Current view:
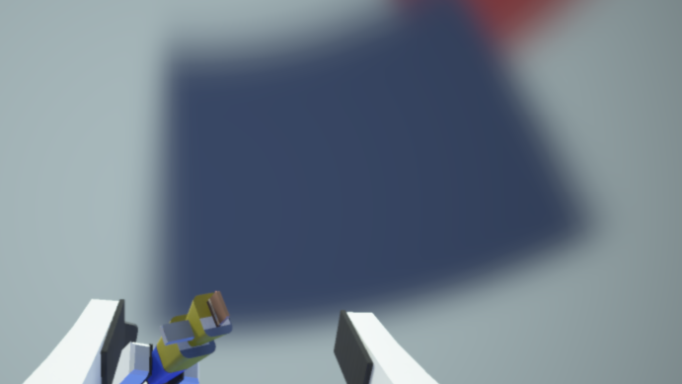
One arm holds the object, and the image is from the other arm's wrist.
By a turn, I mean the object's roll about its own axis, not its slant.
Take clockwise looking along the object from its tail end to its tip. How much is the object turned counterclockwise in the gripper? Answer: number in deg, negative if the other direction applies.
-21
